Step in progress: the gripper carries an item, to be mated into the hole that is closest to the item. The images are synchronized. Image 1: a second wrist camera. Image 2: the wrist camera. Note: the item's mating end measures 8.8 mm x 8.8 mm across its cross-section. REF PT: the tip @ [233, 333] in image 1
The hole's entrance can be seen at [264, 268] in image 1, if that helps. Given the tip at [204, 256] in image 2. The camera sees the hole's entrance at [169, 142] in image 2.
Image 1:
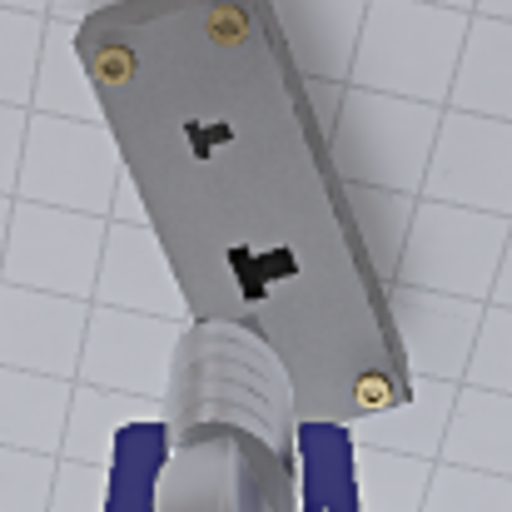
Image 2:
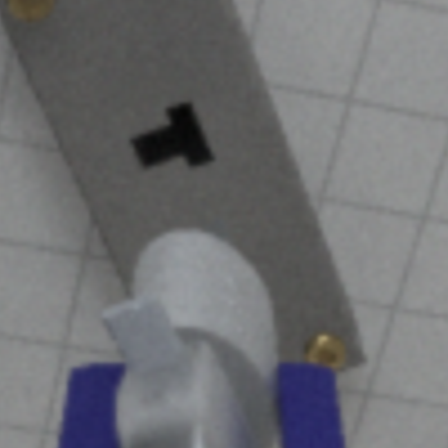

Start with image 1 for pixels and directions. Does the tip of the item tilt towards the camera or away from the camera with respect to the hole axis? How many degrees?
1° towards

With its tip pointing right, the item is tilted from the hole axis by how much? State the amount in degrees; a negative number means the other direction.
-3

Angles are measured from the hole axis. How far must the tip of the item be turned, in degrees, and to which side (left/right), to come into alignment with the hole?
3 degrees, right

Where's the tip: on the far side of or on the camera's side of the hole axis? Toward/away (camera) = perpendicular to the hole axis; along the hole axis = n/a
Camera's side

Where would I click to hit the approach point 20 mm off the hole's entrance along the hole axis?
[260, 332]

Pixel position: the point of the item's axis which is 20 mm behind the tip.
[232, 417]

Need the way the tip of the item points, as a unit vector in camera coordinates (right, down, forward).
[0.00, -0.34, 0.94]

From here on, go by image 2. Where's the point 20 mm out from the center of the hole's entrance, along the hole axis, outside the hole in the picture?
[173, 206]

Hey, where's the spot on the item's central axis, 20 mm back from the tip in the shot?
[204, 337]

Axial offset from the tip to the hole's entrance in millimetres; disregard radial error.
27 mm

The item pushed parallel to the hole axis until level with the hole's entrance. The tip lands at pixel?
[195, 166]

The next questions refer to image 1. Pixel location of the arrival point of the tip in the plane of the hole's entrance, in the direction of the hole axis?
[241, 247]

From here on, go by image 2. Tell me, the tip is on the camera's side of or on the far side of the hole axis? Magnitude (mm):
4 mm to the far side
